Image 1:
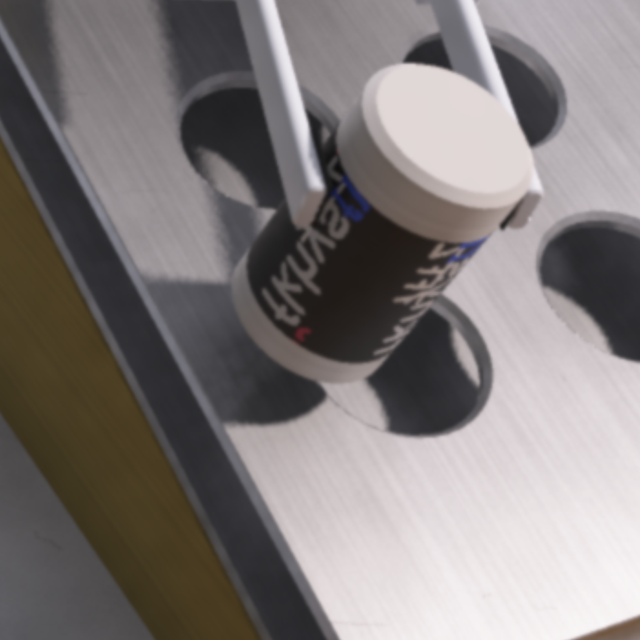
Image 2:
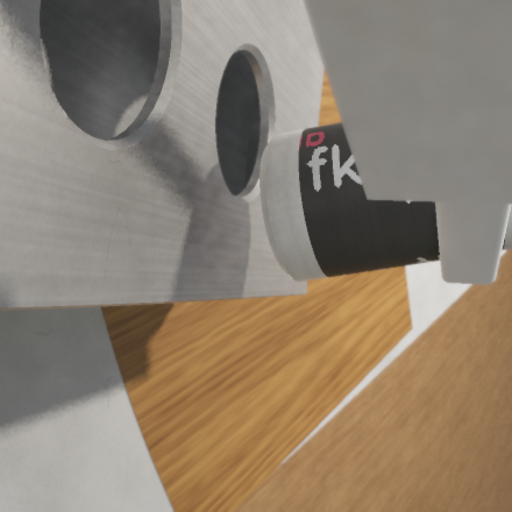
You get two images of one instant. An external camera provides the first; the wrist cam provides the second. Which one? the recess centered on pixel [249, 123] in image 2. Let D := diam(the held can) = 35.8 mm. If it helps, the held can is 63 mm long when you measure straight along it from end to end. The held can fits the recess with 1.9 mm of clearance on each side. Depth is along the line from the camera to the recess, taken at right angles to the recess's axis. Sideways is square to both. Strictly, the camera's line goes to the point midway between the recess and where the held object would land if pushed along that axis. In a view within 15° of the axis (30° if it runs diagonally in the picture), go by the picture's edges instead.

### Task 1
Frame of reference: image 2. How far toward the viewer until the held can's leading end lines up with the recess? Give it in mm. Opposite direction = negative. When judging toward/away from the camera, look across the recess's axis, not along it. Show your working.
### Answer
Image 2: leading end at (281, 209), recess at (249, 123)
Image 1: leading end at (305, 317), recess at (396, 352)
Let g be the gap along the axis, d the offset away from image 2's camera, and s the offset downward in image 2
s ≈ 21.7 mm
In image 2 it looks 7.7 mm out along the axis: 0.93 g + 0.38 d - 0.03 s = 7.7
In image 1 it looks -19.7 mm across the axis (right is positive): 0.91 d - 0.41 s = -19.7
Solving: g = 13.8 mm, d = -11.9 mm
So: -11.9
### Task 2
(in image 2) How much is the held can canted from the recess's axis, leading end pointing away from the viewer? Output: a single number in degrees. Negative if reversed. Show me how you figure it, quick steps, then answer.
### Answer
If it were straight, the held can would be seen about 71° from end-on
It's seen about 75° from end-on
Its rear end leans 75 - 71 = 4° away from the viewer, so its leading end points toward the viewer
So: -4
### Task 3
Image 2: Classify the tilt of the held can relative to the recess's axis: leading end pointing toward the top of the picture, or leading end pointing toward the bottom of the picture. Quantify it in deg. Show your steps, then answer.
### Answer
Leading end at (281, 209)
10 mm back along its center line: (321, 202)
If it were straight, that would be at (321, 210)
The difference has a component of 7.7 px toward the top of the picture
At about 4.19 px/mm, that's 7.7 / 4.19 = 1.8 mm
Its rear end leans asin(1.8 / 10) = 10° that way, so its leading end points toward the bottom of the picture
So: 10° down
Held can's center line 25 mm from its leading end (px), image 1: (359, 247)
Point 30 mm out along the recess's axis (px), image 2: (358, 123)
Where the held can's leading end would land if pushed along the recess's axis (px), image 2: (229, 207)
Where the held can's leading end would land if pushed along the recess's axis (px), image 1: (288, 352)
